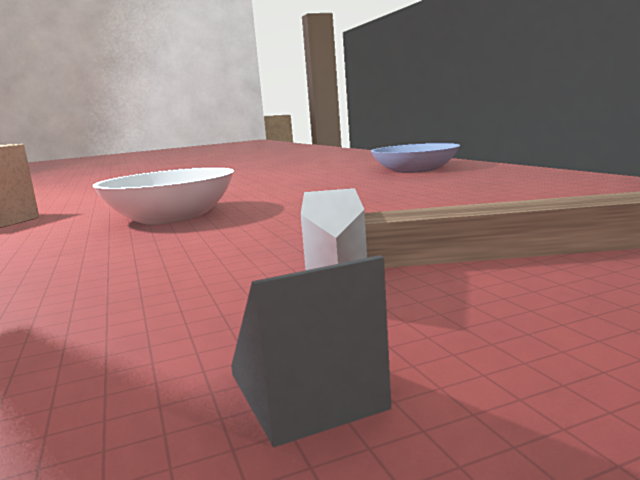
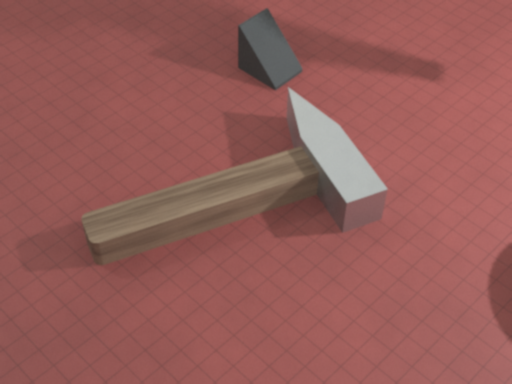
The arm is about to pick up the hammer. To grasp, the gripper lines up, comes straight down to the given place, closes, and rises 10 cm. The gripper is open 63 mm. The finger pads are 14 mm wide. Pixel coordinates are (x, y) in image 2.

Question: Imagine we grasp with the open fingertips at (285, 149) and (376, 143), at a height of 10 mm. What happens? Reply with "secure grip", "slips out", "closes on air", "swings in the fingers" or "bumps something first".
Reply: secure grip
